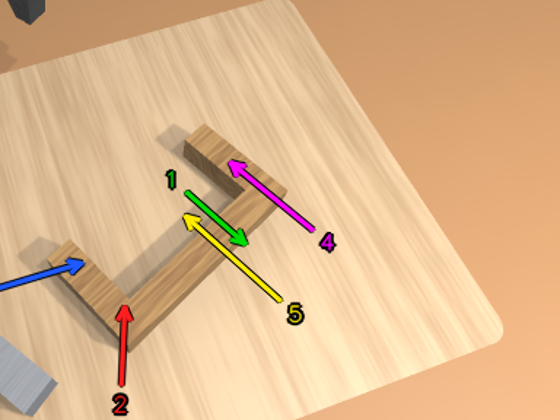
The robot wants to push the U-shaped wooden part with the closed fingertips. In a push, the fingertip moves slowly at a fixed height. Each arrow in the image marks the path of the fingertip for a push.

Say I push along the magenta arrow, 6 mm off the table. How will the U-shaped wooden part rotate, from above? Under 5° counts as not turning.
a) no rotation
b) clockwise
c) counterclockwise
c

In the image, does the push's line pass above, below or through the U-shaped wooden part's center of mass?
Above it

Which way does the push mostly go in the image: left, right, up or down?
left

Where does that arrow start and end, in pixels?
From (312, 229) to (231, 163)
